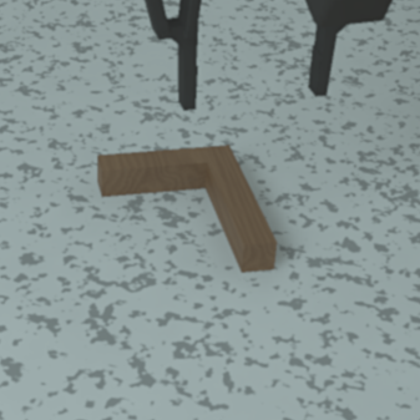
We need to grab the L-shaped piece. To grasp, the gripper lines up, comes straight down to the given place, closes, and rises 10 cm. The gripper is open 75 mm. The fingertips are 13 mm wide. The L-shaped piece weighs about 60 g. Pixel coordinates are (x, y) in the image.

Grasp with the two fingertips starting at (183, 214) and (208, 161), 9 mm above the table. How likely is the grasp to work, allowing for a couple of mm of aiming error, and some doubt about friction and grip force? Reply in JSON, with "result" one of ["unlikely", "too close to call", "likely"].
{"result": "too close to call"}
